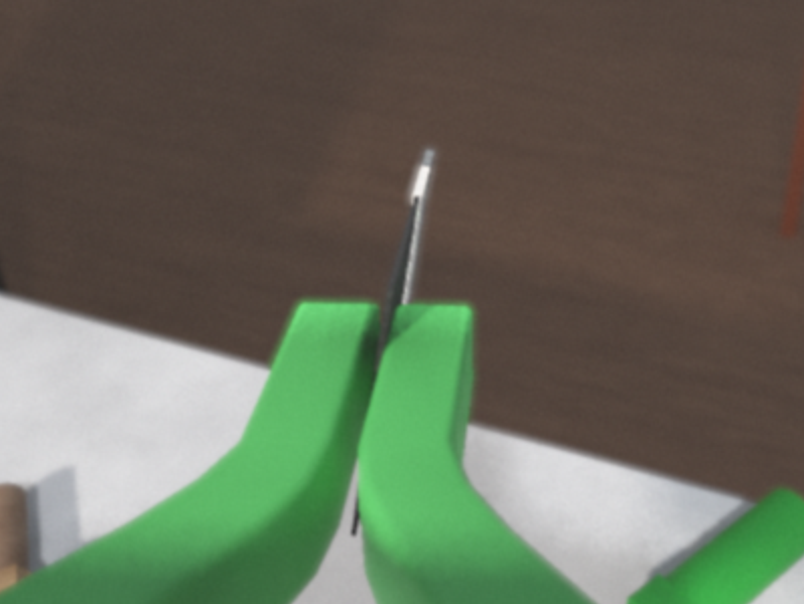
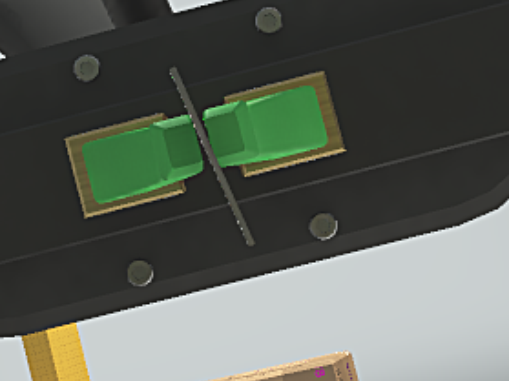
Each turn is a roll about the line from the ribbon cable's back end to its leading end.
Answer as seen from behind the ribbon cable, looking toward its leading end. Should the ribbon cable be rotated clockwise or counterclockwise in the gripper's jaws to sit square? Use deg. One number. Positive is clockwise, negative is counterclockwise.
-10
